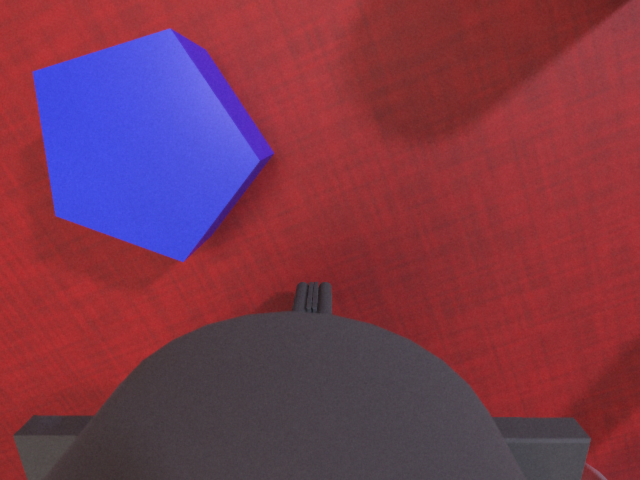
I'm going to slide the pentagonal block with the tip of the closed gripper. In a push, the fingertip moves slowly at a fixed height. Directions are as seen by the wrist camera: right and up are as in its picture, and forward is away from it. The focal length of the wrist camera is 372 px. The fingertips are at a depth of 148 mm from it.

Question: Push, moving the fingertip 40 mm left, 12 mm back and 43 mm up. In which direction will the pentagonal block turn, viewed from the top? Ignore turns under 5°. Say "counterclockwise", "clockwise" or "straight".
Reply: straight

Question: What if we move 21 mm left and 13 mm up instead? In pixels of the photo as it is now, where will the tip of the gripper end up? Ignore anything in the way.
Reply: (260, 263)

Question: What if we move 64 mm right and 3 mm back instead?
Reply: (478, 298)
